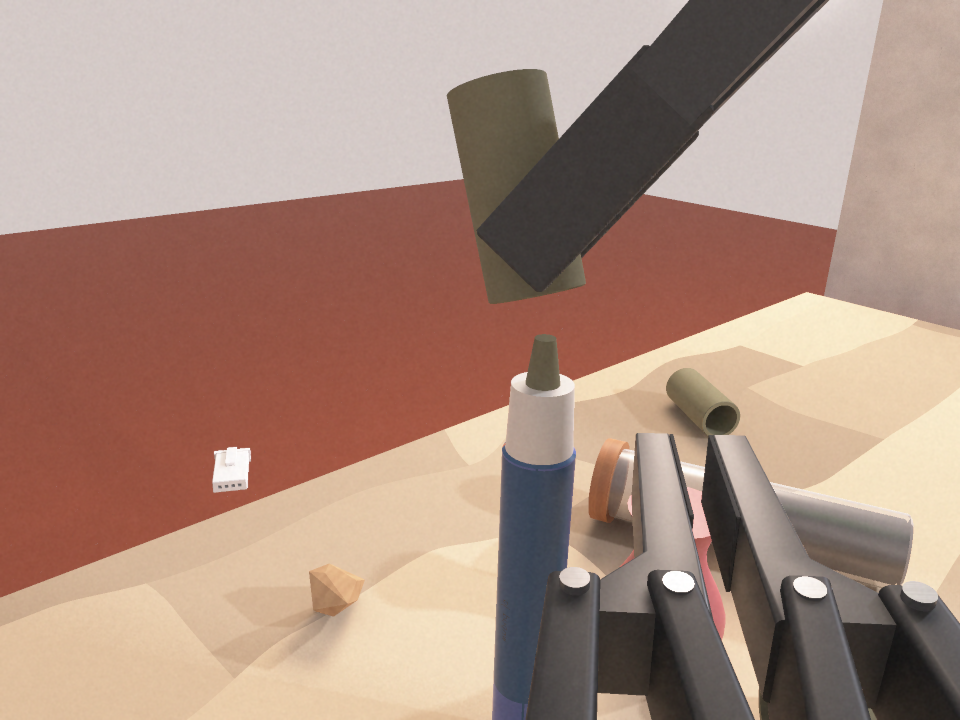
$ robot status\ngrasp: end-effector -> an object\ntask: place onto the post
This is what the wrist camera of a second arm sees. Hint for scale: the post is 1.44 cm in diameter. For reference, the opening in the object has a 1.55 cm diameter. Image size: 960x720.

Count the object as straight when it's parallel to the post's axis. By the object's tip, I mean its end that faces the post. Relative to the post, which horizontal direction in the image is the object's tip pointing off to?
Right
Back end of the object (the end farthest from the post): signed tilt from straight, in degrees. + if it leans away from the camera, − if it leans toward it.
14°
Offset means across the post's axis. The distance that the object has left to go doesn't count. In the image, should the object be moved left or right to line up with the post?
Right
